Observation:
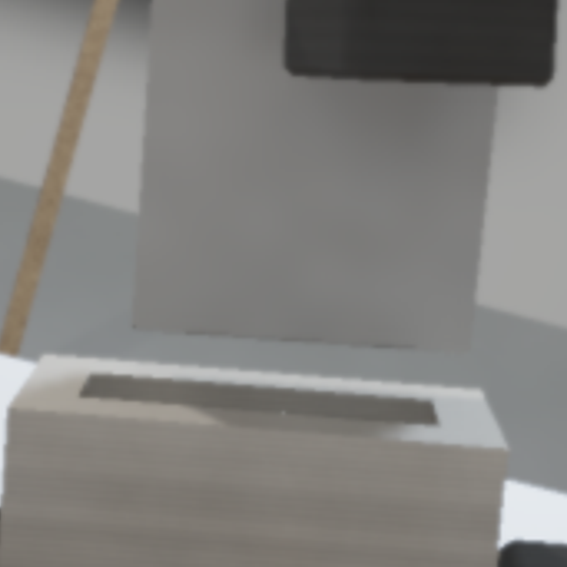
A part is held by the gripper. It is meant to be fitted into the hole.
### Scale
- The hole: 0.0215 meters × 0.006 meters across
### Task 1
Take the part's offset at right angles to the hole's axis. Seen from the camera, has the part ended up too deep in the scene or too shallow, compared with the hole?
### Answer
Too deep
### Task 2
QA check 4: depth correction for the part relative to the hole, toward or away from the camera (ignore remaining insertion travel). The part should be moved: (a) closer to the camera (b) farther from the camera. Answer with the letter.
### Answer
a
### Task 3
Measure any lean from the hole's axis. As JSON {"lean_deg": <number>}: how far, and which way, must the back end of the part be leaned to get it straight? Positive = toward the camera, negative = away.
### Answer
{"lean_deg": -6}
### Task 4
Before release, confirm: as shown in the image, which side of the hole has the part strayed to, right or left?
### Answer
Right
